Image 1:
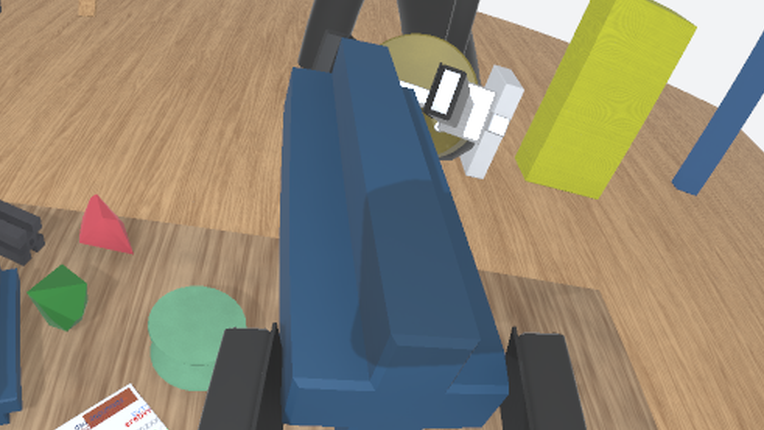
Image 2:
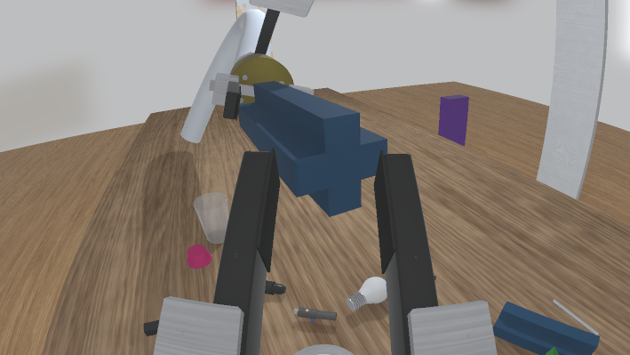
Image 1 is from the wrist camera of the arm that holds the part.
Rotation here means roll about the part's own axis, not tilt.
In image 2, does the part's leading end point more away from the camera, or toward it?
Toward

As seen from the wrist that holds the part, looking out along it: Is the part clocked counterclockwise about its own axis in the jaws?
No
